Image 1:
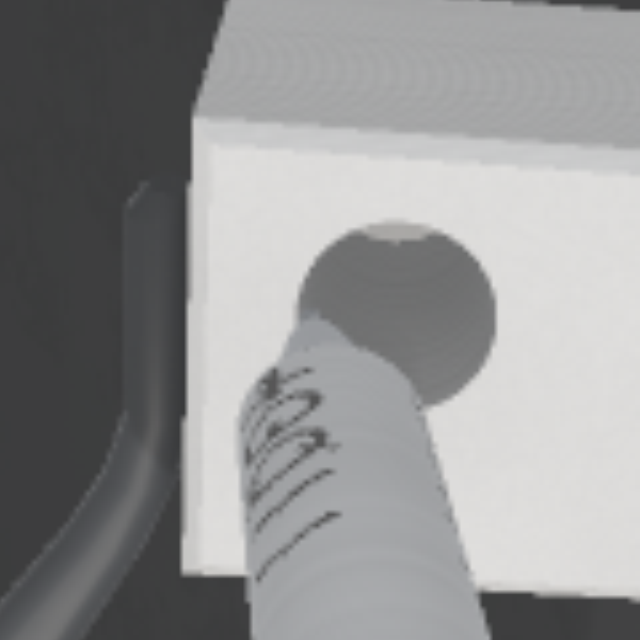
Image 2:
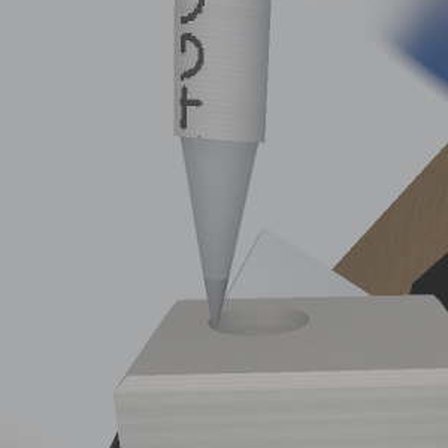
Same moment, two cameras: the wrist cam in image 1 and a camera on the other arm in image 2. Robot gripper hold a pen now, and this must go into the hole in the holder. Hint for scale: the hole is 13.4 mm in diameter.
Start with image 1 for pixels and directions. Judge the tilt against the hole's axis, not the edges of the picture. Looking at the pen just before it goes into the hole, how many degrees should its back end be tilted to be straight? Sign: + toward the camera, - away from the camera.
-2°
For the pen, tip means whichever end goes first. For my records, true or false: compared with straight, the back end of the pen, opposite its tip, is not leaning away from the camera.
True
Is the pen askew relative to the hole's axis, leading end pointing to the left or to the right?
left
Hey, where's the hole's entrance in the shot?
(396, 319)
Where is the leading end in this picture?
(310, 315)
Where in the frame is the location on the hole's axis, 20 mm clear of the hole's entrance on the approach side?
(396, 432)
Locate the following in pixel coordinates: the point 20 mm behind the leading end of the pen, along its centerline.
(328, 418)
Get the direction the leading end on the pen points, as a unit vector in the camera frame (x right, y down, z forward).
[-0.14, -0.41, 0.90]
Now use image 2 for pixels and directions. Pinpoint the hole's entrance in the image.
(258, 319)
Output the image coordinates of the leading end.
(215, 319)
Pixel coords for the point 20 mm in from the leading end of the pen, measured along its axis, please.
(219, 163)
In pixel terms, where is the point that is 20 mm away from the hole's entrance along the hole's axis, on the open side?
(251, 163)
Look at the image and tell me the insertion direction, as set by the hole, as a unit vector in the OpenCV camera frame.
[0.01, 0.94, 0.34]
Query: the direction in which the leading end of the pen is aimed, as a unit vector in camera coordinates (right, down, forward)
[-0.08, 0.95, 0.30]
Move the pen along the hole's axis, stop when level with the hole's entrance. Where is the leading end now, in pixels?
(215, 321)
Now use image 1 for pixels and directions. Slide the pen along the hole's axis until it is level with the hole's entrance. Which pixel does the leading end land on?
(310, 314)
